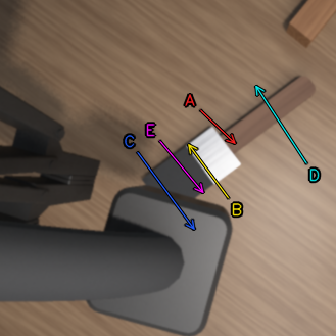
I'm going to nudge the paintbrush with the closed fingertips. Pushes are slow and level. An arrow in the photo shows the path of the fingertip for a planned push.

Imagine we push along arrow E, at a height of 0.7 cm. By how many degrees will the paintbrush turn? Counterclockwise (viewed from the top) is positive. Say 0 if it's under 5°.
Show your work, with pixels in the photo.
The push goes from [160, 141] to [202, 192].
In the photo, it goes mostly down.
The center of mass is at [223, 148].
The push's line passes left of the center of mass.
Pushing down, left of the center of mass, turns it counterclockwise.
Answer: 31
